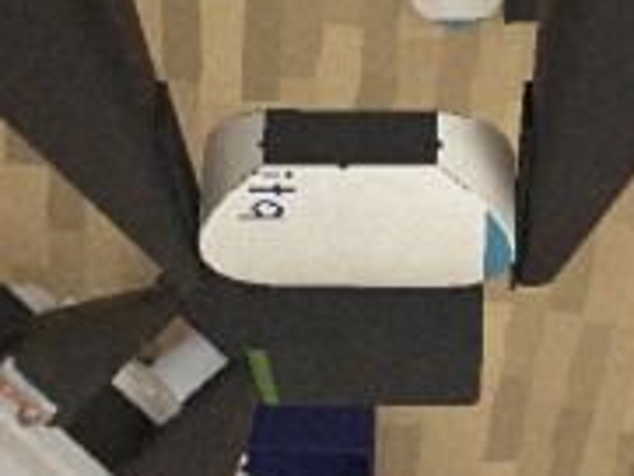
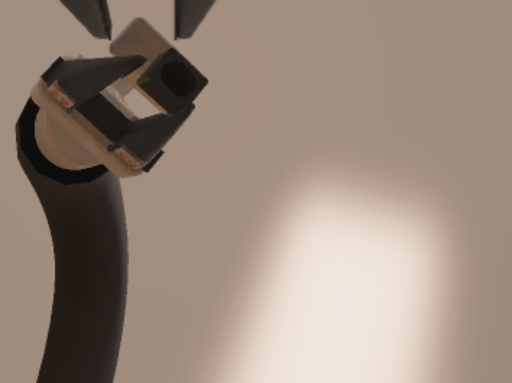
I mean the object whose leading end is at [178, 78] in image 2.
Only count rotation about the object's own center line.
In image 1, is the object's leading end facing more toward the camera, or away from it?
away
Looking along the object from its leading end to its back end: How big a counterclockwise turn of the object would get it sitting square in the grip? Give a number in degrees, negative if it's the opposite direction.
-0.5
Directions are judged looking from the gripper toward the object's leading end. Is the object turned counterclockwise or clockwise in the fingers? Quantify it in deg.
clockwise, 0.5°
